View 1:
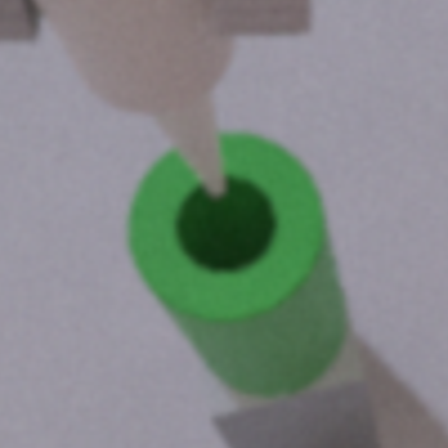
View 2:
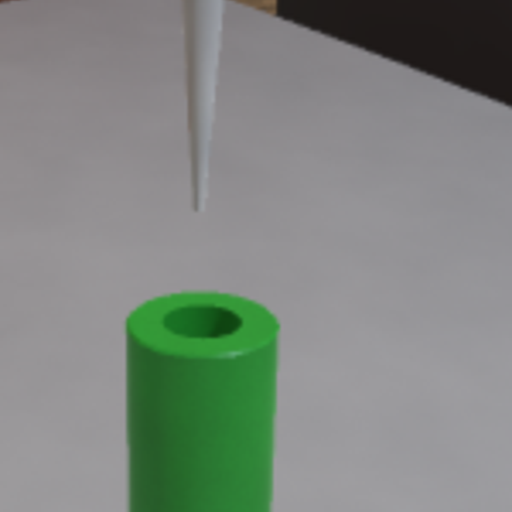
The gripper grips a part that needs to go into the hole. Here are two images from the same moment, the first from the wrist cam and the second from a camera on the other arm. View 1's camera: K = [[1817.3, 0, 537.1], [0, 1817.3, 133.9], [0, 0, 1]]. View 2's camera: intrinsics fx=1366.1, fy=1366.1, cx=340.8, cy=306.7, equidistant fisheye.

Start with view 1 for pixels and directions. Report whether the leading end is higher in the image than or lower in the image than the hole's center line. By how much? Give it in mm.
0.0 mm
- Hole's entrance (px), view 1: (226, 224)
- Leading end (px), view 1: (216, 187)
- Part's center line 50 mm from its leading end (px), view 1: (146, 21)
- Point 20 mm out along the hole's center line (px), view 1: (205, 178)
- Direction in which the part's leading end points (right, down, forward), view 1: [-0.07, 0.27, 0.96]
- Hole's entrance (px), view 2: (202, 321)
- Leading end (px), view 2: (198, 209)
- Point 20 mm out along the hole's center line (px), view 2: (204, 186)
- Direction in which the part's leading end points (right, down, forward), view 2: [-0.05, 0.91, 0.41]
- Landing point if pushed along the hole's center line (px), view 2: (196, 321)
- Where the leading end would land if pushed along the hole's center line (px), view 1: (233, 224)
